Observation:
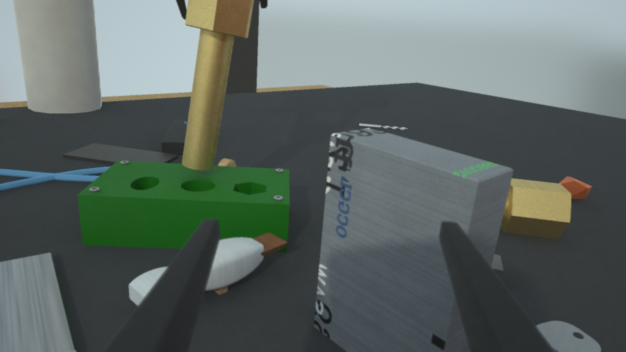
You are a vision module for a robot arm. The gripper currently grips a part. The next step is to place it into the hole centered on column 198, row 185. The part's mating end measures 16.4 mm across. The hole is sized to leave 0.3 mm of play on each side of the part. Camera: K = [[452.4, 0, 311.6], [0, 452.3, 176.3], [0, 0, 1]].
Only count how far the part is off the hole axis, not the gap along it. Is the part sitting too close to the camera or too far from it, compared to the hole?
Too far

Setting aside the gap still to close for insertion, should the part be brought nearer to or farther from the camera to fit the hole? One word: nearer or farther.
nearer

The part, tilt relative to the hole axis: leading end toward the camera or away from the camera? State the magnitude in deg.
Toward, 1 degree

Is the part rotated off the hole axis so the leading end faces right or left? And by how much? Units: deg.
Left, 8 degrees
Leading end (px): (197, 165)
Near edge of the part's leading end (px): (198, 170)
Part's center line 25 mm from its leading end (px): (204, 119)
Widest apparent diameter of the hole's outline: 35 px
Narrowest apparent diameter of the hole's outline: 12 px
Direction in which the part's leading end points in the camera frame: [-0.21, 0.94, 0.28]
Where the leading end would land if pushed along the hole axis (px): (198, 175)
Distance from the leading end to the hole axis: 14.6 mm
